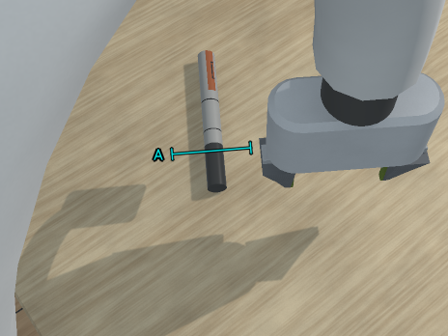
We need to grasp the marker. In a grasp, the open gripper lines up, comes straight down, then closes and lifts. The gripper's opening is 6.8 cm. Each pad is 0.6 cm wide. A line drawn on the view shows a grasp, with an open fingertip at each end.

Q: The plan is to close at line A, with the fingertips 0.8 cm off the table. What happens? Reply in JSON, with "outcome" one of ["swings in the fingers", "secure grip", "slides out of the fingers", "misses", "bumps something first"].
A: {"outcome": "secure grip"}
